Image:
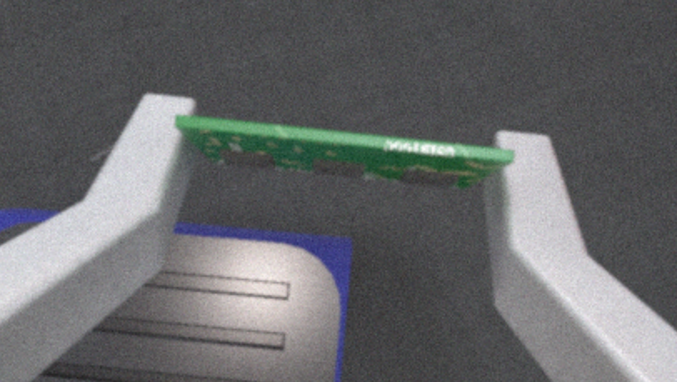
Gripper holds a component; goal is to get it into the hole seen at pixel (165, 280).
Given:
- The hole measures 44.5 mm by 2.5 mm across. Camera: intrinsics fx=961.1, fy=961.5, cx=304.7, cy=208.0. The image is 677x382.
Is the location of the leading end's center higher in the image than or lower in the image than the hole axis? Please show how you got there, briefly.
Leading end at x=338, y=171, hole at x=165, y=280
Gap along the axis ≈ 9.0 mm
Pushed straight in, it lands at x=338, y=176
Its miss has a component of 103.7 px up in the image
Scale that way ≈ 5.48 px/mm
Offset = 103.7 / 5.48 = 18.9 mm
=> higher
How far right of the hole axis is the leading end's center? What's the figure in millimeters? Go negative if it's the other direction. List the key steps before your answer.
Leading end at x=338, y=171, hole at x=165, y=280
Gap along the axis ≈ 9.0 mm
Pushed straight in, it lands at x=338, y=176
Its miss has a component of 172.0 px right
Scale that way ≈ 5.47 px/mm
Offset = 172.0 / 5.47 = 31.4 mm
=> 31.4
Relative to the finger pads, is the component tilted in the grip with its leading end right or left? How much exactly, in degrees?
0 degrees
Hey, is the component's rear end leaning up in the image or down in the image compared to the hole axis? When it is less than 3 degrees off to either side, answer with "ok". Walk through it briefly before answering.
Leading end at x=338, y=171
30 mm back along its center line: x=341, y=150
If it were straight, that would be at x=340, y=150
The difference has a component of 0.1 px down in the image
At about 7.0 px/mm, that's 0.1 / 7.0 = 0.0 mm
Its rear end leans asin(0.0 / 30) = 0° that way
=> ok
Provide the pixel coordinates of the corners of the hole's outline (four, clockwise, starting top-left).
x=45, y=262, x=287, y=284, x=286, y=298, x=44, y=275
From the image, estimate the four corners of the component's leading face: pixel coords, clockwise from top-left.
x=215, y=153, x=463, y=180, x=462, y=189, x=214, y=162
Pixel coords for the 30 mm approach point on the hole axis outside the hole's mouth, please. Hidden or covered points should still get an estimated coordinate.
x=132, y=283
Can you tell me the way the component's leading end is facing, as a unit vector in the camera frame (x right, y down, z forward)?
[0.02, 0.06, 1.00]
